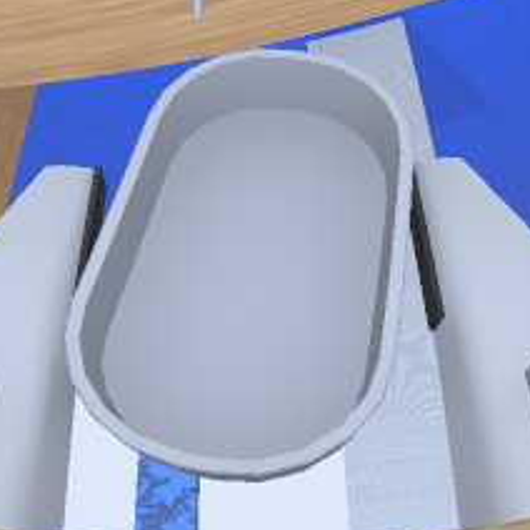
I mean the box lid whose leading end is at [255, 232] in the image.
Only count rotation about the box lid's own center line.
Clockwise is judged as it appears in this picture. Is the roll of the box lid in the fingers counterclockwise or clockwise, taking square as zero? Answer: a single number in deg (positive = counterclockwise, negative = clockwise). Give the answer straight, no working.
-12.6

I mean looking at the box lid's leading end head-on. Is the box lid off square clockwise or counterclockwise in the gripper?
clockwise

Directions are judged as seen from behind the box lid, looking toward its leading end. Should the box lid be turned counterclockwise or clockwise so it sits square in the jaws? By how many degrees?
12.6 degrees clockwise
